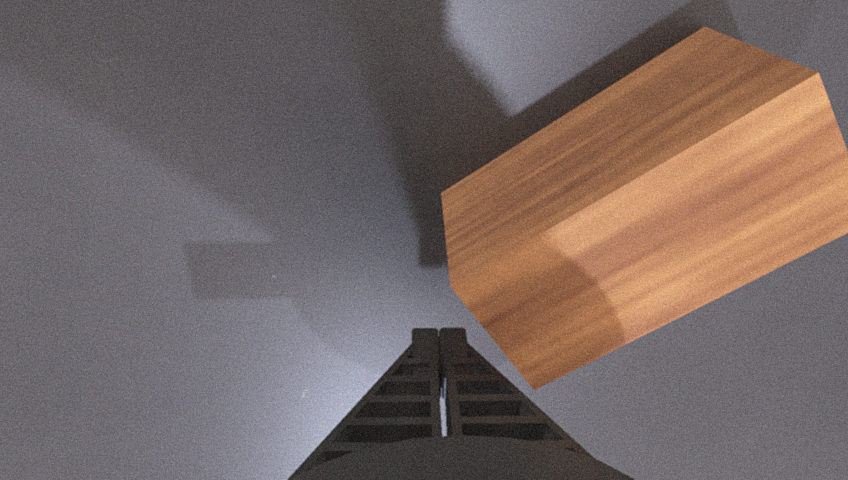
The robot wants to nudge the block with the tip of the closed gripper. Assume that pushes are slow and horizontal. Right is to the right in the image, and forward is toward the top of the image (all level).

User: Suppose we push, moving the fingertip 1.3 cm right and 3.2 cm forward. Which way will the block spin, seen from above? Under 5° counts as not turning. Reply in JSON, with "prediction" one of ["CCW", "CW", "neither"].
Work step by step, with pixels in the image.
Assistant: The push goes from (438, 338) to (496, 231).
In the image, it goes mostly up.
The center of mass is at (621, 204). Projected to the push's height, it's at (611, 190).
The push's line passes left of the center of mass.
Pushing up, left of the center of mass, turns it clockwise.
Answer: {"prediction": "CW"}
